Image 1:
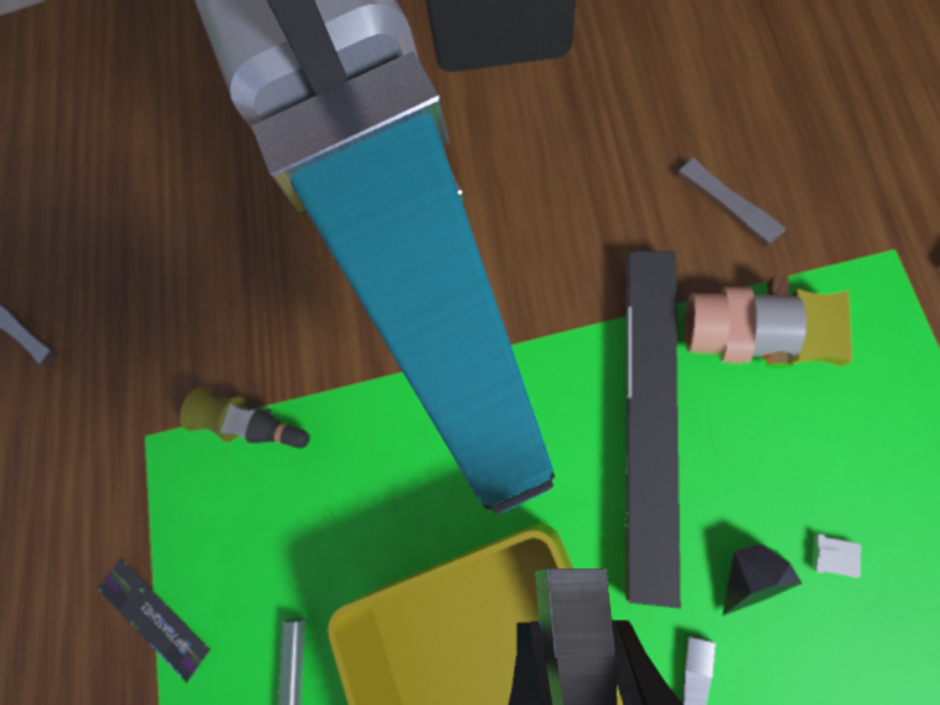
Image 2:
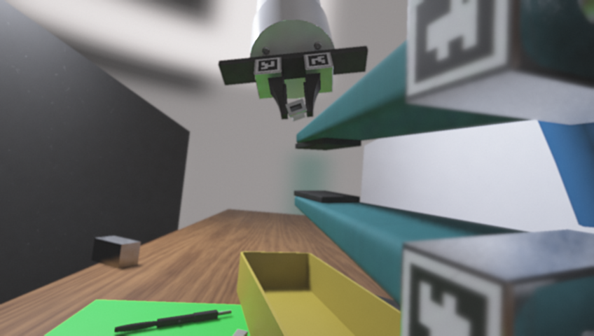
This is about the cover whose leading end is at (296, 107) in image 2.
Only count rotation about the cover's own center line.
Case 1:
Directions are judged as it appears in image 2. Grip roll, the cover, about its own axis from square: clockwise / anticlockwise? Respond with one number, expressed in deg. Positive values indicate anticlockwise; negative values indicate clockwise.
+14
